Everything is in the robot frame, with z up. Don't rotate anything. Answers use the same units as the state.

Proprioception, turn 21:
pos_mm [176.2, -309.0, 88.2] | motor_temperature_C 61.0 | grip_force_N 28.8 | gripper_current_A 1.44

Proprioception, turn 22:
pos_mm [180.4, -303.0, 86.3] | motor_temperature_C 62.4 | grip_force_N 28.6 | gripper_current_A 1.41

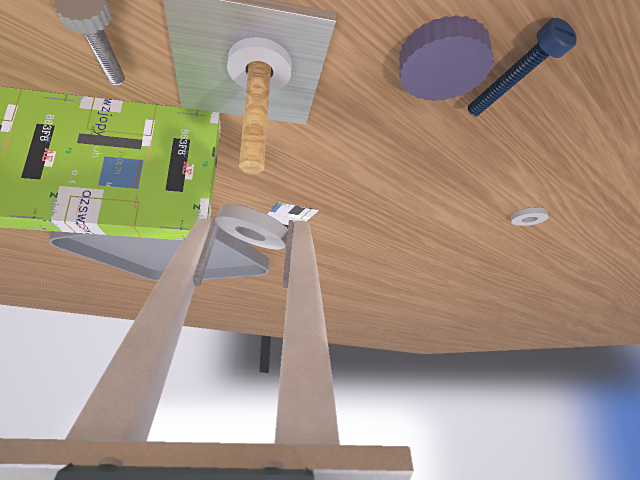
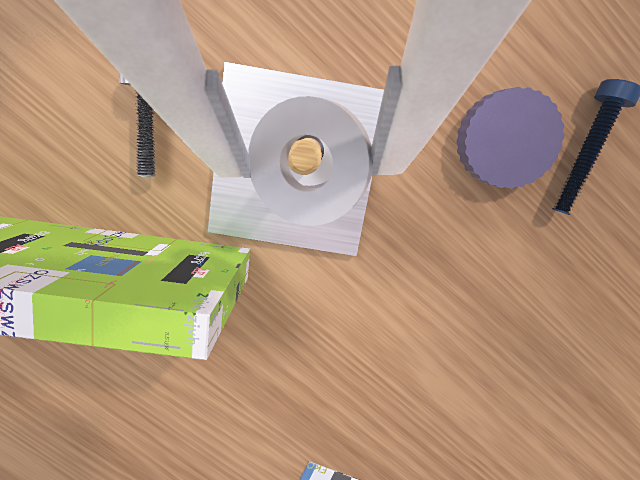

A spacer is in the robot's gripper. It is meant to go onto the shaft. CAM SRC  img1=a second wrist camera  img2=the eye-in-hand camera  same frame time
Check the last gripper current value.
1.41 A
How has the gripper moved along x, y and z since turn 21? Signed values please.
[4.2, 6.0, -1.9]
